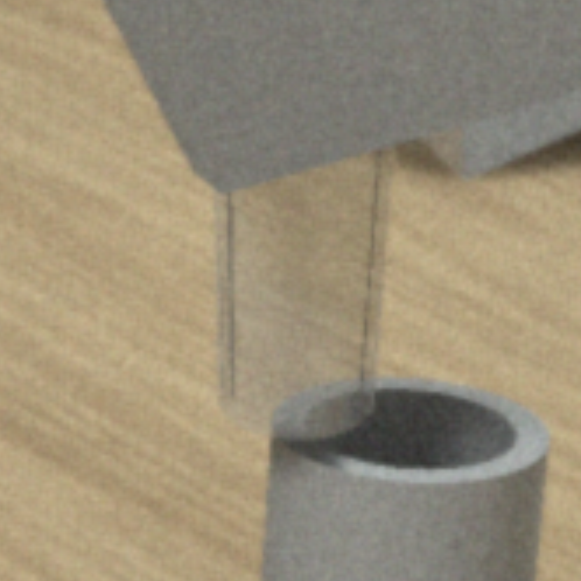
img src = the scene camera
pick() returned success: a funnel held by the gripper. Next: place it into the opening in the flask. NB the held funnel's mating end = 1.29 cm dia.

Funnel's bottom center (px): (296, 400)
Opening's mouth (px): (410, 428)
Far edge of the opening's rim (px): (412, 389)
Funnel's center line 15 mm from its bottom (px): (301, 200)
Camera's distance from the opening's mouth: 31.3 cm
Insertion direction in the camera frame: [-0.01, 0.91, 0.42]
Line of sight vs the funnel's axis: 60°
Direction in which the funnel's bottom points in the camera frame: [0.05, 0.84, 0.53]
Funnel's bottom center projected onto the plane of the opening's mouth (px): (292, 445)

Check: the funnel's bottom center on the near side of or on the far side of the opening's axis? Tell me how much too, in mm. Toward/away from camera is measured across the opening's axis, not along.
Near side, 4.5 mm

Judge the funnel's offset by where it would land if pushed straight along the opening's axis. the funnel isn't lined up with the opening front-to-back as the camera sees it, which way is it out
forward, toward the camera

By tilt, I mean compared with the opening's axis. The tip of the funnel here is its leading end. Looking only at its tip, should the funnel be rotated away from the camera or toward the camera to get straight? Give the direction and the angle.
Toward the camera, 8°

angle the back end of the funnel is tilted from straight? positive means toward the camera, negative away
+8°
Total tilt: 8°
